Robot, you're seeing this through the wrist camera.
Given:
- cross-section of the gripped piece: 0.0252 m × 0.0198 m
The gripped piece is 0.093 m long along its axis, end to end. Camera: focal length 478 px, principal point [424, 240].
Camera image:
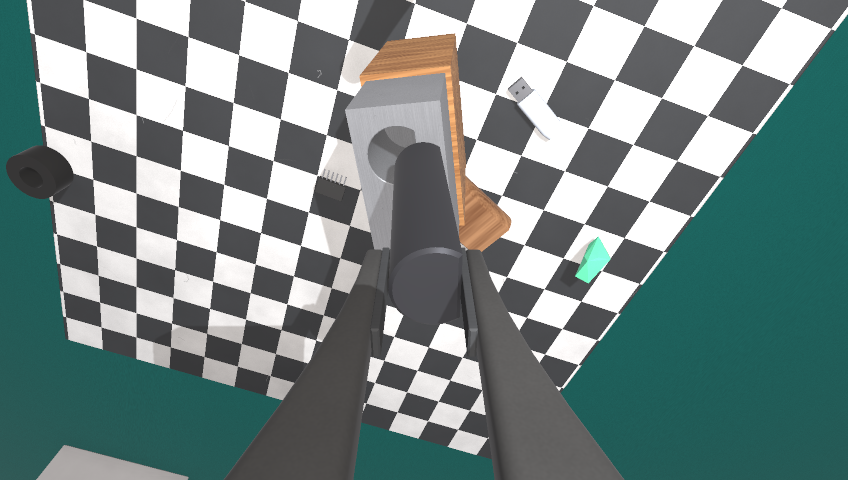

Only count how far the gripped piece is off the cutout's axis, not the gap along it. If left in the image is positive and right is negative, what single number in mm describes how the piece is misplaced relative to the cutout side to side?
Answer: -11.9 mm
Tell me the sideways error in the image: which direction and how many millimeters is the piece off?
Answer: Right, 11.9 mm
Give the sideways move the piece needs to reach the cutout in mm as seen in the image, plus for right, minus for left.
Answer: -11.9 mm
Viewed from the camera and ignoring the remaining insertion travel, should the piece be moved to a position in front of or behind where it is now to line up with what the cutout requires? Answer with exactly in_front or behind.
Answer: in_front
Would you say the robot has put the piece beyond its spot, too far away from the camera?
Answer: Yes
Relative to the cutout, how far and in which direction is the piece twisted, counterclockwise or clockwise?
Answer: It's twisted 7° clockwise.
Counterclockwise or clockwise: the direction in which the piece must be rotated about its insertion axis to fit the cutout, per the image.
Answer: counterclockwise
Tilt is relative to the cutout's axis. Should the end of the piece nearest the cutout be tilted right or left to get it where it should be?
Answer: right
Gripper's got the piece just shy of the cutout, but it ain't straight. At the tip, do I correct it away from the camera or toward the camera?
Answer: Toward
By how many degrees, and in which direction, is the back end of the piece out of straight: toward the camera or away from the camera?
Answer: 5°, toward the camera
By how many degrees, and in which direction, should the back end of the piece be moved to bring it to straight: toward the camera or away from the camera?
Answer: 5°, away from the camera
